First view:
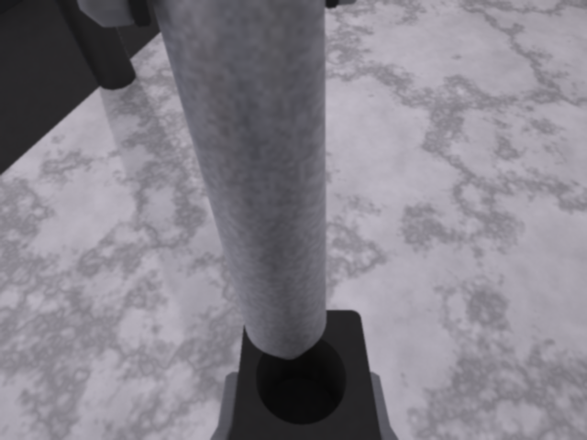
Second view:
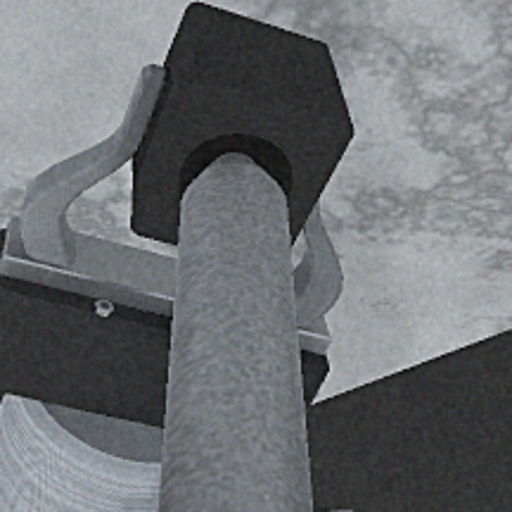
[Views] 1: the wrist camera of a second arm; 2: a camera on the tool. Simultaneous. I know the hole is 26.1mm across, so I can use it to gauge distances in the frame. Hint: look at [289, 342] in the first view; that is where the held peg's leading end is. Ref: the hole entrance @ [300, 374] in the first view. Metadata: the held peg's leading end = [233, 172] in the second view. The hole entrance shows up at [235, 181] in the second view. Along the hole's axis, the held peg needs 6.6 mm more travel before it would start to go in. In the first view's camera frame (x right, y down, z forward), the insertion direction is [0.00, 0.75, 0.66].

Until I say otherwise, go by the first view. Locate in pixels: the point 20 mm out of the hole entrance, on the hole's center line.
[302, 339]
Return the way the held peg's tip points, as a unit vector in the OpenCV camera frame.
[0.07, 0.75, 0.66]
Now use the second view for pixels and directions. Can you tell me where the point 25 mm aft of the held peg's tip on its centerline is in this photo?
[234, 247]
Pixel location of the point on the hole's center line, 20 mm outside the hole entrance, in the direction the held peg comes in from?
[241, 239]
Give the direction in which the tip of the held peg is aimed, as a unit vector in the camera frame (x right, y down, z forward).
[0.04, -0.53, 0.85]
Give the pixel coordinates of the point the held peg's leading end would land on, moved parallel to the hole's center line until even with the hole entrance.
[232, 155]
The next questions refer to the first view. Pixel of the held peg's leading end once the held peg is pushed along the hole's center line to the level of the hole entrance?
[289, 353]
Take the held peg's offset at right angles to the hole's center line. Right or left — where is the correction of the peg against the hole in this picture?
Right
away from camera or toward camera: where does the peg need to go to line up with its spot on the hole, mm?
toward camera, 6 mm
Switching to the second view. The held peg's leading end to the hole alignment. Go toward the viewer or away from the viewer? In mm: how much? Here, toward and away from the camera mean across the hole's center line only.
7 mm away
